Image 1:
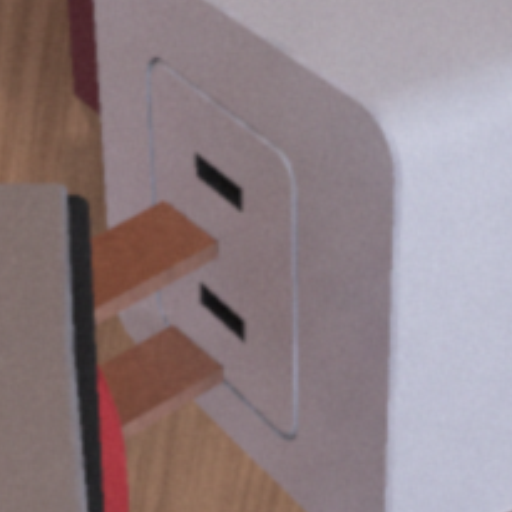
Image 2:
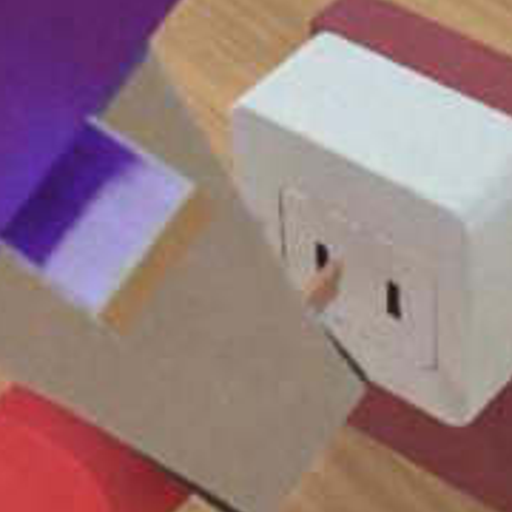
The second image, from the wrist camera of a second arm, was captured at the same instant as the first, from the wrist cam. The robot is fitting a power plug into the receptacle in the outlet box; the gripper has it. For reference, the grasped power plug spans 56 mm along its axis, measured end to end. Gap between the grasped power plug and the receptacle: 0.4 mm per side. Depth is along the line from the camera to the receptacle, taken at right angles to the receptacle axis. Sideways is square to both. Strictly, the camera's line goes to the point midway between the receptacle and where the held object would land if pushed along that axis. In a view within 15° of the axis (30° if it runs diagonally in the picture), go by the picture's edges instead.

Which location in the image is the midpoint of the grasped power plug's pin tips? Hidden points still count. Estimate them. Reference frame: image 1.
[197, 290]

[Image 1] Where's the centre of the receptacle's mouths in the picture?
[220, 248]

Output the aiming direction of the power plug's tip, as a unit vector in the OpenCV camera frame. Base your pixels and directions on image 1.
[0.82, -0.41, 0.40]

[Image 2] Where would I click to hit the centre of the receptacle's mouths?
[357, 280]

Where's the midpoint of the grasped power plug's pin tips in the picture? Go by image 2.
[298, 254]

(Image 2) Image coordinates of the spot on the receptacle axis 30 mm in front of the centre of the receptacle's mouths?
[219, 411]

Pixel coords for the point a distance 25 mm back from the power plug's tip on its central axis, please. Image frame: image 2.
[190, 357]

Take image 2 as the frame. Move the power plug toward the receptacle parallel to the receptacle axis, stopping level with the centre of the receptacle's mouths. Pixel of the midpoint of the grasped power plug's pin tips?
[333, 222]

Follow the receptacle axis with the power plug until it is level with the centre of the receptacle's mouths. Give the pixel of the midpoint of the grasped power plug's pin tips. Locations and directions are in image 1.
[282, 259]

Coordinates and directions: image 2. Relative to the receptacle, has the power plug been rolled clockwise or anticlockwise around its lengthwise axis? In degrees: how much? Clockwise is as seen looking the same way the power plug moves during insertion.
6° clockwise

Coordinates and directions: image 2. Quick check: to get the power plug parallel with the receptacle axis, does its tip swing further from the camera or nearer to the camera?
nearer

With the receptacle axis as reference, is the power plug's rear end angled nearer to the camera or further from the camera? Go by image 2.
nearer

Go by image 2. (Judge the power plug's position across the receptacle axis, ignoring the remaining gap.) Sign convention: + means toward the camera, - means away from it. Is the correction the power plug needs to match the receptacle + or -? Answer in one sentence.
The correction is -.

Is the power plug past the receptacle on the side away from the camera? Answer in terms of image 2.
No
